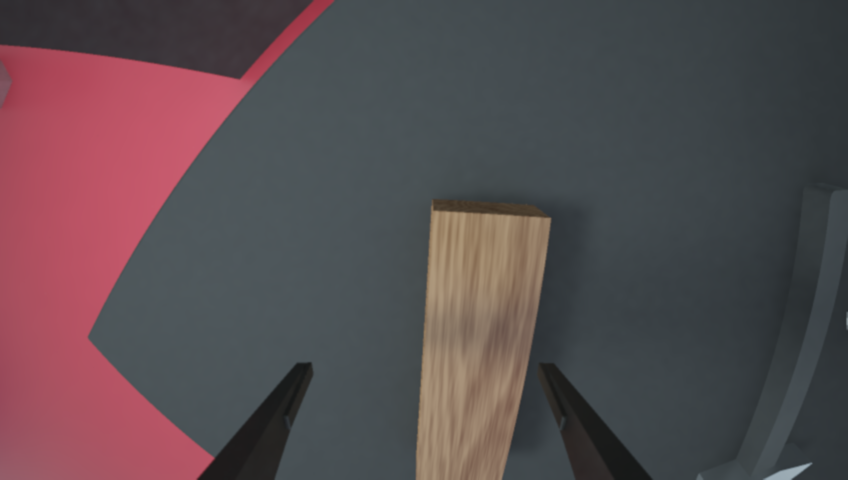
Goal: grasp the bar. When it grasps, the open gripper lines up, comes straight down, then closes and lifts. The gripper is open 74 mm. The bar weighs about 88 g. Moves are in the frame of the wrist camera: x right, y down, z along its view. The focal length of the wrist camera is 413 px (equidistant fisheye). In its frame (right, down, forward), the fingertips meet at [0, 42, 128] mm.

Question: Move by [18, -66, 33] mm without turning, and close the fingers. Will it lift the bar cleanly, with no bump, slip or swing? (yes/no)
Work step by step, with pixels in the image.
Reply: Open fingertips: [377, 180] and [559, 182]
Their height above the table: 6 mm
Way in: clear.
Between the pads: nothing. They close 6 mm to the side of it.
Answer: no

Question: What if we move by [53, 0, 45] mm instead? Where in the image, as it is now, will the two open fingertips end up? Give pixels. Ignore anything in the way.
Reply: [462, 338] and [620, 331]

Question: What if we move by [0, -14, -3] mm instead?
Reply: [309, 329] and [541, 329]

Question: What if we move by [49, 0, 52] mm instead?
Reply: [451, 334] and [605, 329]

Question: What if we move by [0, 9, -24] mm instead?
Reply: [293, 421] and [557, 422]

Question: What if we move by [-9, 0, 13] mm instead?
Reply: [299, 356] and [504, 358]
